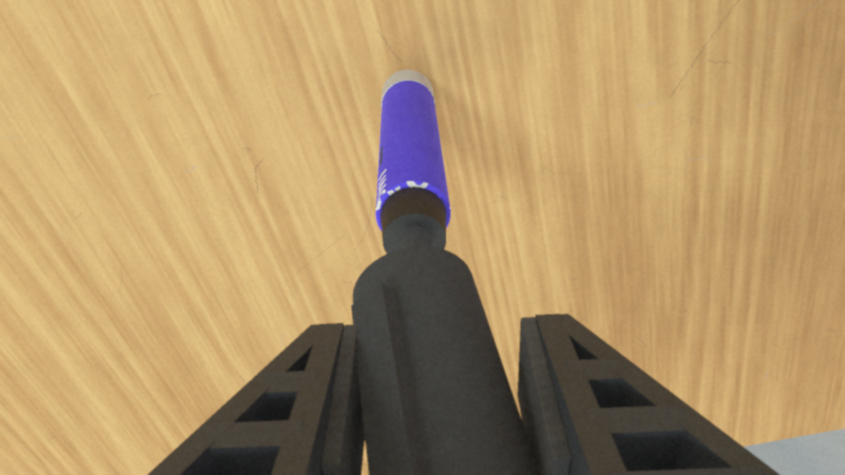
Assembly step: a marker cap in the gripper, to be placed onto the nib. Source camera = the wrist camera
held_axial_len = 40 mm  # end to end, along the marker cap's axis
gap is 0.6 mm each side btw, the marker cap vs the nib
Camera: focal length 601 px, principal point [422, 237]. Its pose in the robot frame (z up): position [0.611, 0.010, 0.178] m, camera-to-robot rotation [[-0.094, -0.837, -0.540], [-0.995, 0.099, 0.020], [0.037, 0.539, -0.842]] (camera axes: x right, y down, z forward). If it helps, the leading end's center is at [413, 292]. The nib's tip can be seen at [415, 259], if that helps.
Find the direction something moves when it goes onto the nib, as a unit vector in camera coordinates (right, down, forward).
[-0.04, -0.54, 0.84]
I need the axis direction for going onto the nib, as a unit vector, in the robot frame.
[0.00, 0.00, -1.00]
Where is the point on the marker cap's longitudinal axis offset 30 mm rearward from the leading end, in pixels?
[451, 460]
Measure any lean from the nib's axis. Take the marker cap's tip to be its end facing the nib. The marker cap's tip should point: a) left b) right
b
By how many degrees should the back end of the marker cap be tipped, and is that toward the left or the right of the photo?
7°, toward the left.
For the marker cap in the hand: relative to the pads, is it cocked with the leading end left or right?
Left
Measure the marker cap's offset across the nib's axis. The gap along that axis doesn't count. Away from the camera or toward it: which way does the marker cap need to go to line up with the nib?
away
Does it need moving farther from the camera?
Yes.
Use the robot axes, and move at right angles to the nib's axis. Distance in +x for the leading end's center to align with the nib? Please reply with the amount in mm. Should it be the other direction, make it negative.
-8
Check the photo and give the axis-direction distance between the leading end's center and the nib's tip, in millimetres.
21 mm
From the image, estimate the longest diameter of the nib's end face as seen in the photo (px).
22 px
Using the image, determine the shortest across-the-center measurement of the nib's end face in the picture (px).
18 px
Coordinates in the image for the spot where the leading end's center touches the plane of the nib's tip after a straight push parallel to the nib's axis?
[410, 224]
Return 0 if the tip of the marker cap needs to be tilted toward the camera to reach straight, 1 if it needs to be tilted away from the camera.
1
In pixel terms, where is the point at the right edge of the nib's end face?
[426, 259]
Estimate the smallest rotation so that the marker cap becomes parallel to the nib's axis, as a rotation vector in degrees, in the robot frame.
[-7, 7, 0]
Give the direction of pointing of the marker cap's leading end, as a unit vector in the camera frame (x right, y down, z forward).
[-0.17, -0.63, 0.76]
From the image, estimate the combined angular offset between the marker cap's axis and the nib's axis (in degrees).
10°
